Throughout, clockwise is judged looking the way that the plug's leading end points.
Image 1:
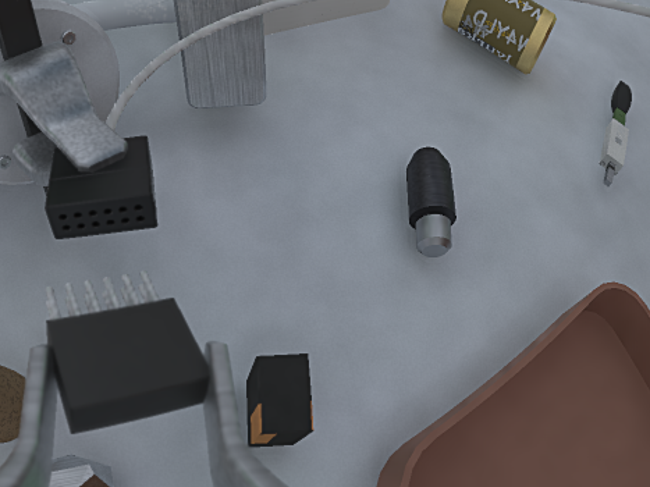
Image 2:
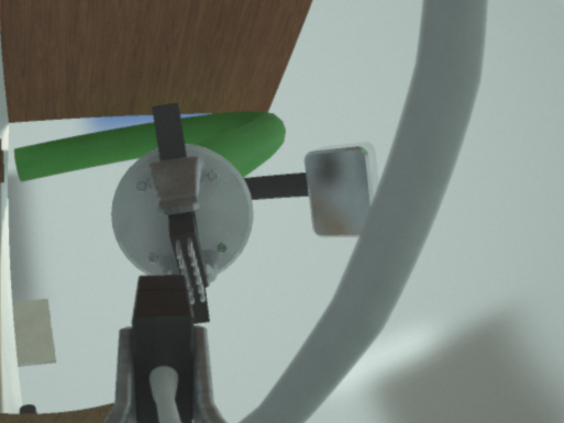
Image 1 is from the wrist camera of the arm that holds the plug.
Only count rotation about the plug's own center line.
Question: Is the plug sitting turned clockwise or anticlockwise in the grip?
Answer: clockwise

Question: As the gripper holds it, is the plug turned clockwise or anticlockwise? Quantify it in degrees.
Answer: clockwise, 5°
